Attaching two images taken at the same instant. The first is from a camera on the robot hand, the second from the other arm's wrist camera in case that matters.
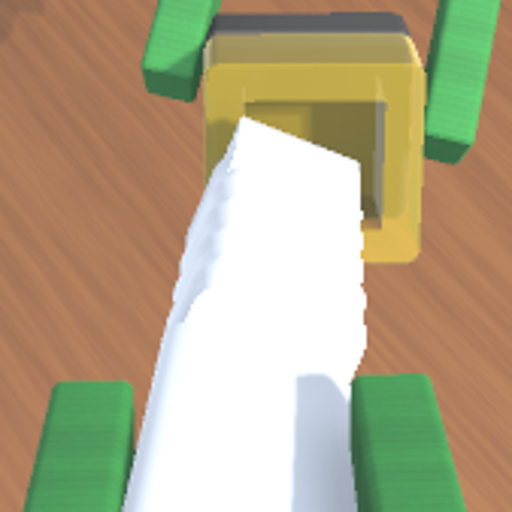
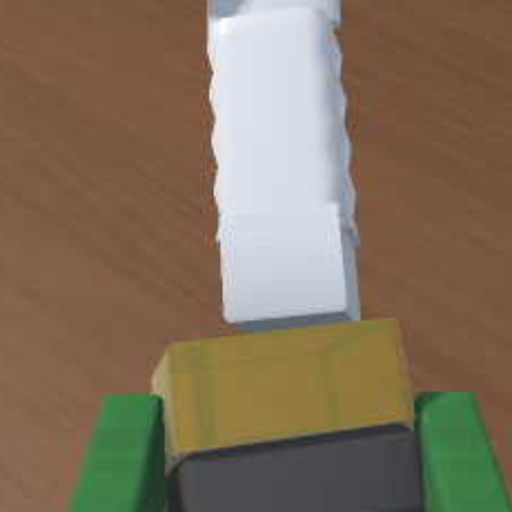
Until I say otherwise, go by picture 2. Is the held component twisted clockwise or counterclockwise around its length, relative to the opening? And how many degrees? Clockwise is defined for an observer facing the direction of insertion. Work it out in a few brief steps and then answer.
Across its tip, its midline runs from [240, 330] to [351, 319]
Matched to the opening, that would run from [240, 327] to [350, 322]
So it's rolled about 22° clockwise
Answer: clockwise, 22°

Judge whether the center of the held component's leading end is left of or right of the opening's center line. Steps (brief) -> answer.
Tip at [296, 325], opening at [266, 348]
Gap along the axis ≈ 3.0 mm
Pushed straight in, it lands at [299, 346]
Its miss has a component of 32.5 px right
Scale that way ≈ 7.33 px/mm
Offset = 32.5 / 7.33 = 4.4 mm
Answer: right

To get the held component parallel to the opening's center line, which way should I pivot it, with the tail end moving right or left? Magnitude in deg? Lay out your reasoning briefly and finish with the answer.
Tip at [296, 325]
30 mm back along its center line: [280, 122]
If it were straight, that would be at [266, 124]
The difference has a component of 15.0 px right
At about 6.68 px/mm, that's 15.0 / 6.68 = 2.2 mm
Its tail end leans asin(2.2 / 30) = 4° that way, so its tip points left
Answer: left, 4°

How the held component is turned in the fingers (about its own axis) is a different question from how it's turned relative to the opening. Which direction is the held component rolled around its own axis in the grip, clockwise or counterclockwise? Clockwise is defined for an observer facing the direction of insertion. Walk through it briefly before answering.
Across its tip, its midline runs from [240, 330] to [351, 319]
Square in the fingers, that would run from [240, 327] to [350, 322]
So it's rolled about 23° clockwise
Answer: clockwise

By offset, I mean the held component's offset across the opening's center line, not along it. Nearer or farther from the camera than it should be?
farther

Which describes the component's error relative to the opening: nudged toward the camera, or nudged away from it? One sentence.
It's nudged away from the camera.

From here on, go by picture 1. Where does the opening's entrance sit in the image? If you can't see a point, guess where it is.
[313, 166]

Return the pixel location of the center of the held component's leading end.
[277, 190]

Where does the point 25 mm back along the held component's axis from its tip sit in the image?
[268, 279]

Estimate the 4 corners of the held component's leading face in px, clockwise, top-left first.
[244, 117], [355, 161], [309, 261], [200, 219]

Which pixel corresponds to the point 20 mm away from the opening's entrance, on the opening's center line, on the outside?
[323, 234]

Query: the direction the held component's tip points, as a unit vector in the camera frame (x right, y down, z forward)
[0.05, -0.24, 0.97]

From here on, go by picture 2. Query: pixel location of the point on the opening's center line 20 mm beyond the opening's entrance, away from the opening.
[247, 206]

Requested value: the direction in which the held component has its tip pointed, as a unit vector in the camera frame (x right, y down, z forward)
[0.07, 0.93, -0.36]

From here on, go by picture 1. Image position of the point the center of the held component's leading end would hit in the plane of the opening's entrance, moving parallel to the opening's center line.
[276, 181]
